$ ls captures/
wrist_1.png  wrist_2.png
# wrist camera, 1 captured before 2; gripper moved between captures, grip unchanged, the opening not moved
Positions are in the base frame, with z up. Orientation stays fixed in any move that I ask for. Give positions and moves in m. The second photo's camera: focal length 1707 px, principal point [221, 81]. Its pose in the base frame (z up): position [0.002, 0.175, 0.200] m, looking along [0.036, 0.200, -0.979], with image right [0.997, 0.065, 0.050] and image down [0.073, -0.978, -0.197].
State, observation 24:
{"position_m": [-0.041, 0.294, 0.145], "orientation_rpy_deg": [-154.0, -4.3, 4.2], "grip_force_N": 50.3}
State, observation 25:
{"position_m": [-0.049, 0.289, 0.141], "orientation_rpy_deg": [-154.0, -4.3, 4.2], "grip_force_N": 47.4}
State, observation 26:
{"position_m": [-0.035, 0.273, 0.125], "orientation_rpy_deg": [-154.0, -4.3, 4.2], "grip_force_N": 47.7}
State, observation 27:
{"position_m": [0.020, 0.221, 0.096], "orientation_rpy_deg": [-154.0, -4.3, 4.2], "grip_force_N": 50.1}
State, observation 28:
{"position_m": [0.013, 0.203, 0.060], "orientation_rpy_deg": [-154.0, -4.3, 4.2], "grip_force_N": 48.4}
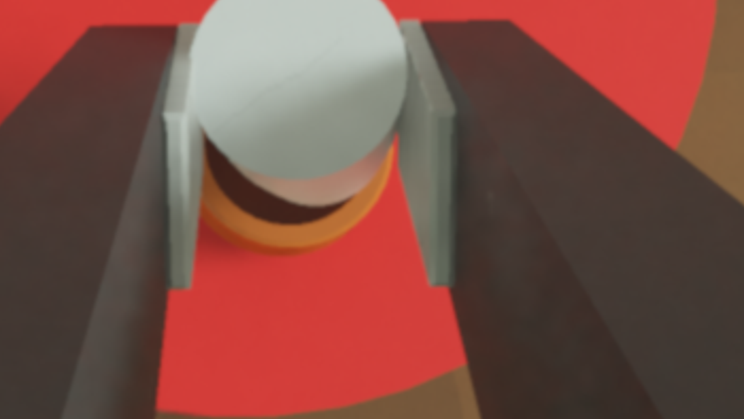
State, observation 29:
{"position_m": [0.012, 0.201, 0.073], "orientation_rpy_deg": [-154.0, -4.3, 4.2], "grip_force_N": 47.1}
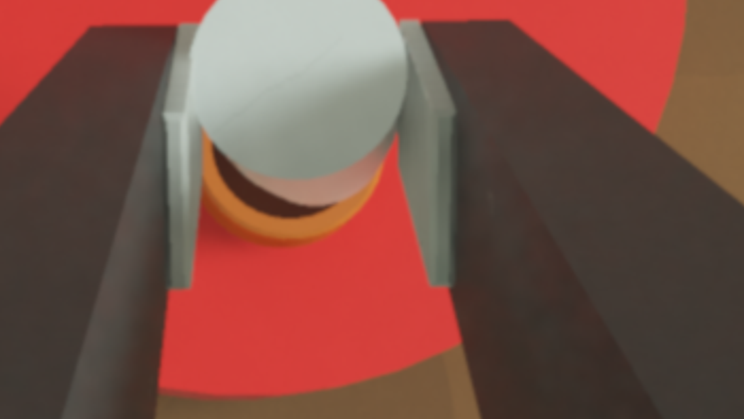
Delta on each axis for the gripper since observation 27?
[-0.008, -0.020, -0.023]
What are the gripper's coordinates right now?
[0.012, 0.201, 0.073]
